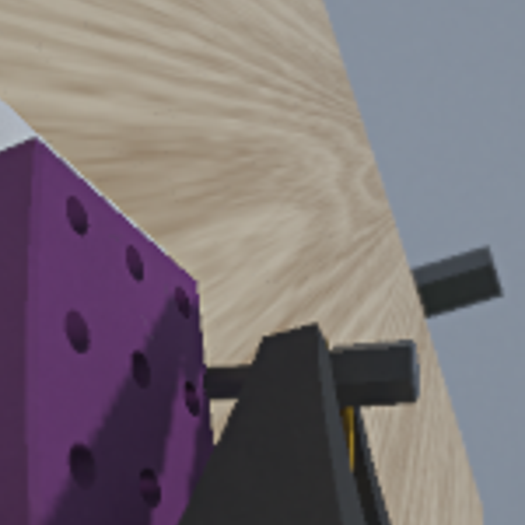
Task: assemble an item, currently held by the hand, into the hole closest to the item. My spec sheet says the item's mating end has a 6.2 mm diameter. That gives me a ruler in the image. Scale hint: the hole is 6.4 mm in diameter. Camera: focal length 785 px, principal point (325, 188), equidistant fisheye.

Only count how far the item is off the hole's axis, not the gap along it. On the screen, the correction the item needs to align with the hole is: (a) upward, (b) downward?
(b) downward
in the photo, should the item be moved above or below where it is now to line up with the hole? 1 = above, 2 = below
2
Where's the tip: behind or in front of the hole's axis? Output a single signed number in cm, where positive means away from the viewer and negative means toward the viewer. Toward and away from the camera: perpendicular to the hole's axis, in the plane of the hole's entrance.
0.1
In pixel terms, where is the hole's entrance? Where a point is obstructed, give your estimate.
(191, 398)
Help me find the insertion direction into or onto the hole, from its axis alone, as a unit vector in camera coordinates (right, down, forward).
[-0.94, 0.30, 0.18]
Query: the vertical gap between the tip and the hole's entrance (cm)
0.4 cm
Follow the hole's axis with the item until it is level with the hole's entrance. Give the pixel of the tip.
(190, 388)
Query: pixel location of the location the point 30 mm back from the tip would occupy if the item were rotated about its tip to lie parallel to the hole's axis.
(369, 340)
